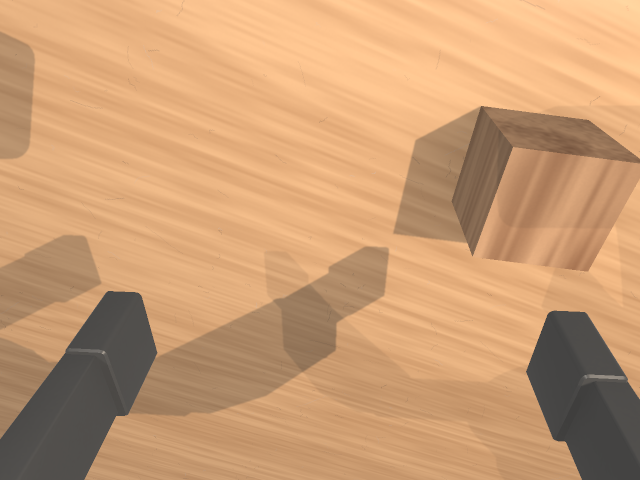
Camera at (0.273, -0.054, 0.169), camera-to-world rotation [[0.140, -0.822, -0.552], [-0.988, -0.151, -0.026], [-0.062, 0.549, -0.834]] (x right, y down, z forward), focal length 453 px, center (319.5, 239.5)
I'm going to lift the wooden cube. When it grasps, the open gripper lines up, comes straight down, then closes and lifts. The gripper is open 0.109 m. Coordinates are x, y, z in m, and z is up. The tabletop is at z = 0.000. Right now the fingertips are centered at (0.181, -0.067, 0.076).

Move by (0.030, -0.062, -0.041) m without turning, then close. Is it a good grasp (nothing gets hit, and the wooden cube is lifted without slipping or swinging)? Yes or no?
Yes

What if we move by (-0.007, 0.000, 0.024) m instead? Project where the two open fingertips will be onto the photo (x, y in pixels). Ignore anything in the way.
(117, 410) and (556, 435)

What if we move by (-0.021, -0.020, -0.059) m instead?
(252, 268) and (514, 279)

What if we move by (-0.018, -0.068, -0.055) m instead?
(365, 286) and (635, 298)

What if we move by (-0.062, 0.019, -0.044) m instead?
(154, 349) and (402, 361)

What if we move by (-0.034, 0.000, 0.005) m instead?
(151, 411) and (497, 431)

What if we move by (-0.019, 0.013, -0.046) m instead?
(164, 273) and (442, 284)

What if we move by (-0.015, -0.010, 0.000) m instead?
(186, 364) and (548, 383)
